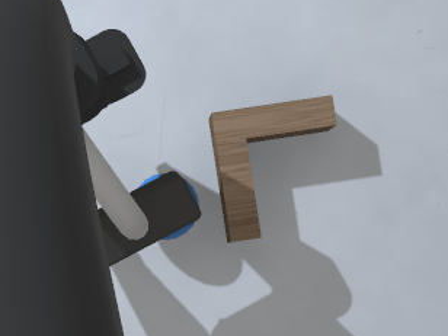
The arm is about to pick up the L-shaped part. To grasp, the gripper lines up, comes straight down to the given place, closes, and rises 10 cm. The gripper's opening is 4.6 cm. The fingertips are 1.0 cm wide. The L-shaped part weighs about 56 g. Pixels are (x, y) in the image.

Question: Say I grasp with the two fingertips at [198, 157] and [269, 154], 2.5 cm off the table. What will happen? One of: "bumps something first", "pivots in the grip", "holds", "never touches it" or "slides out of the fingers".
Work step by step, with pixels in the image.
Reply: Way in: clear.
The fingers overlap it by 0.8 cm from their tips.
Width at the pads: 2.0 cm
Once gripped, the pads press on it about 5° from head-on.
Weight: about 56 g
Center of mass: [255, 153], 1.7 cm horizontally from the middle of where it's gripped
The pads can hold that.
Answer: holds
